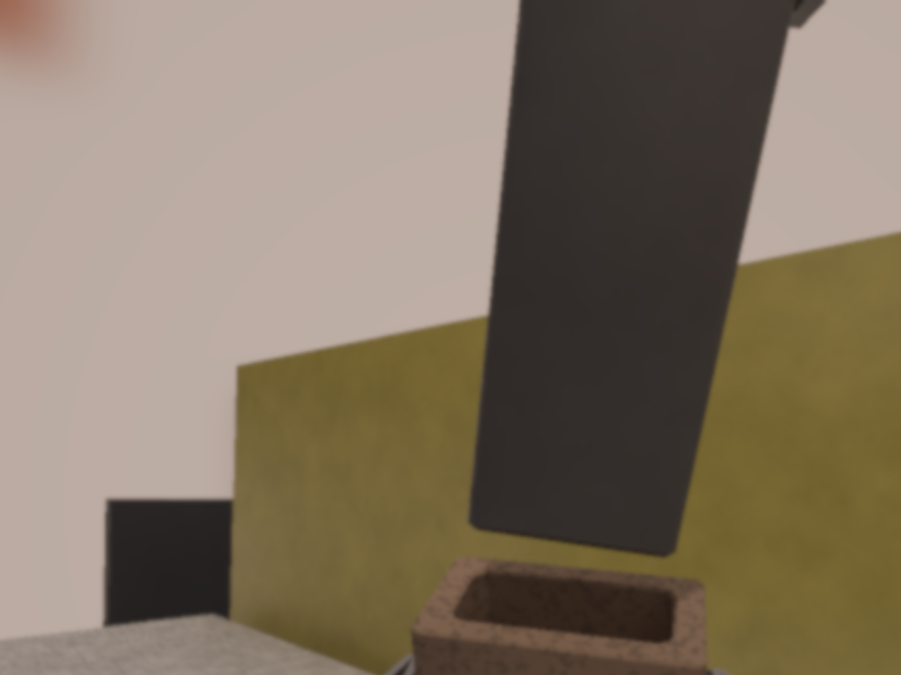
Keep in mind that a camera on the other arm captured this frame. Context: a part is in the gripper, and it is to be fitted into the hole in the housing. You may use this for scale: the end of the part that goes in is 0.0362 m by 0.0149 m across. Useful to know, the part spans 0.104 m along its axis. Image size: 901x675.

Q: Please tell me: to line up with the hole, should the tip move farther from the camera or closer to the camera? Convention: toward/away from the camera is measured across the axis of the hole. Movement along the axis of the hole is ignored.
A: Closer

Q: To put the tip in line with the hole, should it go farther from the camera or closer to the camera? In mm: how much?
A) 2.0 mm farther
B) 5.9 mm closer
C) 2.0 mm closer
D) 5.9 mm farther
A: B

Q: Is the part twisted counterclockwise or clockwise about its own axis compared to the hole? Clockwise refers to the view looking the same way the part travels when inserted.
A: Counterclockwise

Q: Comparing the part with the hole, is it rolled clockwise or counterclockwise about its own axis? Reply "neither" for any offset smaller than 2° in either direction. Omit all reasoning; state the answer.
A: Counterclockwise

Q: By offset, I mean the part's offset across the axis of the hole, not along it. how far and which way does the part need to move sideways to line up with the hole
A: 0.8 mm left

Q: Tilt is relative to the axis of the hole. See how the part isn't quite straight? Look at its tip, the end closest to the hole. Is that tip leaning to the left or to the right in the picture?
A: Left

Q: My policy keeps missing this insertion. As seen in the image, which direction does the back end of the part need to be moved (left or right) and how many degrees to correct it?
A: Left, 7 degrees

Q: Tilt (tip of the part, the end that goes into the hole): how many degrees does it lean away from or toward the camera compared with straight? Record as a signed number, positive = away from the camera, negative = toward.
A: -4°

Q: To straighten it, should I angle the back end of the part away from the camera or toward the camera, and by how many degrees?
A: Toward the camera, 4 degrees

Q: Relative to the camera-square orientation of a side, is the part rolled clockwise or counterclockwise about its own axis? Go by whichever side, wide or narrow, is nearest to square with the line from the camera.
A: Counterclockwise

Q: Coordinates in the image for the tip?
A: (571, 530)

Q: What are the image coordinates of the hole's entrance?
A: (565, 603)

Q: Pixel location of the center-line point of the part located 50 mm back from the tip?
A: (617, 234)

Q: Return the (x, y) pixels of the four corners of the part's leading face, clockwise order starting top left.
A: (484, 505), (660, 531), (667, 558), (473, 529)

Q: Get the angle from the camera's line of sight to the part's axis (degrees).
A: 68°

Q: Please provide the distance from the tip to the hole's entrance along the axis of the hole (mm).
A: 11.6 mm

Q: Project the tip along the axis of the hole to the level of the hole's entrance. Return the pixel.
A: (569, 586)
